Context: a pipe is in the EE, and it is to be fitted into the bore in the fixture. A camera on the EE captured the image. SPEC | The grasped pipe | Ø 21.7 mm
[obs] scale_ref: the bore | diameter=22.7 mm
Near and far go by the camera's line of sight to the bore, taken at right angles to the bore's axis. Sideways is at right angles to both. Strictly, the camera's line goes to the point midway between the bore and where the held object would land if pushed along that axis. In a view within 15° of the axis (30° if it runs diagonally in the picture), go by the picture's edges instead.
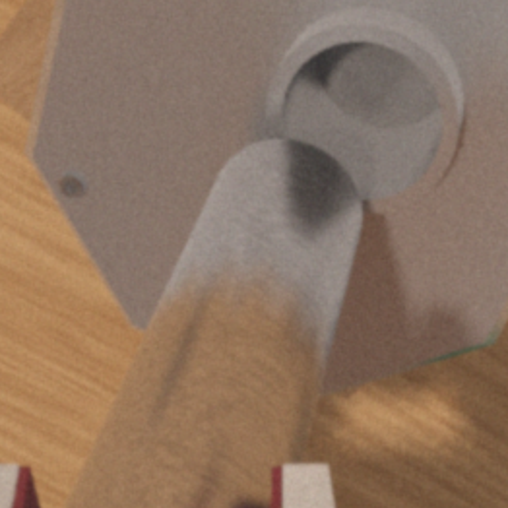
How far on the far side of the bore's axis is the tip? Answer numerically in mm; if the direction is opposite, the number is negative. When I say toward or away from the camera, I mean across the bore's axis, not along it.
+14
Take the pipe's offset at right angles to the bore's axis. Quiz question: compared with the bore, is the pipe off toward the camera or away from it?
Away from it
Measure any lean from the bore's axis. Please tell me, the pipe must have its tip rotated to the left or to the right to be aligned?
To the right.
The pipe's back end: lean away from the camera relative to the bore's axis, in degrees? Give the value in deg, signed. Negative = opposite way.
-0.7
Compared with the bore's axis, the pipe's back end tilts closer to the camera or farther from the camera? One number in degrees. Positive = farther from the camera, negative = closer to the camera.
-0.7
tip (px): (286, 212)
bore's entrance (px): (361, 123)
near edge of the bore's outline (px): (392, 48)
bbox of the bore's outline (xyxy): [281, 42, 441, 199]
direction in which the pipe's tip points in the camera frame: [0.15, -0.64, 0.76]
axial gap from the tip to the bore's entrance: 6 mm
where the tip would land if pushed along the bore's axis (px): (294, 194)
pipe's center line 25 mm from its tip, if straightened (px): (249, 299)
